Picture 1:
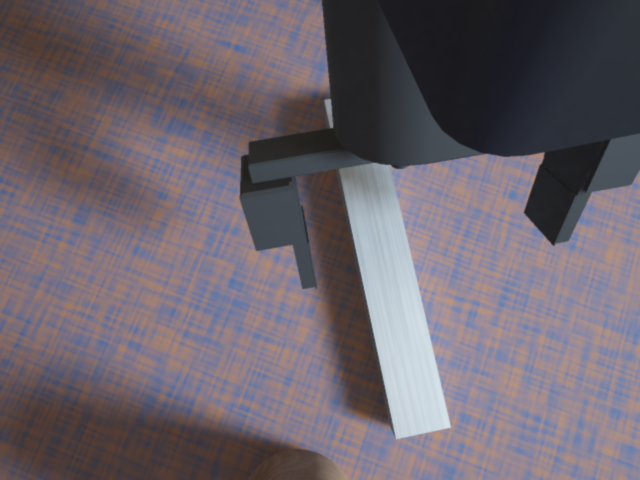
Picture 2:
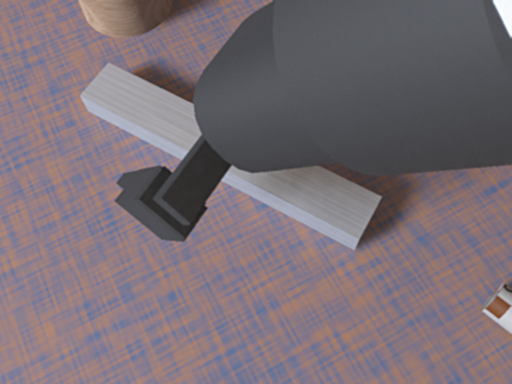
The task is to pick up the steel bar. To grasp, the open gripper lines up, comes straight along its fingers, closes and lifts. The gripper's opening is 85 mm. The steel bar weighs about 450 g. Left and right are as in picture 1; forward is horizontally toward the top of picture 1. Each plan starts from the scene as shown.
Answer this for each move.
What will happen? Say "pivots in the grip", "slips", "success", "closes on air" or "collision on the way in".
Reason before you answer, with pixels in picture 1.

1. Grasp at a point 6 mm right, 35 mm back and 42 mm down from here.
Open fingertips: (328, 347) and (504, 315)
Their height above the table: 8 mm
Way in: clear.
The fingers overlap it by 16 mm from their tips.
Width at the pads: 26 mm
Once gripped, the pads press on it head-on.
Weight: about 450 g
Center of mass: (381, 255)
The pads can hold that.
Answer: success

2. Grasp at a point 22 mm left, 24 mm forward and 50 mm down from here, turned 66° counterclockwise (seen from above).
Open fingertips: (334, 294) and (371, 136)
Their height above the table: 0 mm
Way in: a finger hits the steel bar at (329, 113).
Answer: collision on the way in

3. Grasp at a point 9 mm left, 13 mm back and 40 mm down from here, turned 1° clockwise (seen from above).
Open fingertips: (295, 300) and (471, 272)
Their height above the table: 10 mm
Way in: clear.
The fingers overlap it by 14 mm from their tips.
Width at the pads: 25 mm
Once gripped, the pads press on it head-on.
Weight: about 450 g
Center of mass: (381, 255)
The pads can hold that.
Answer: success
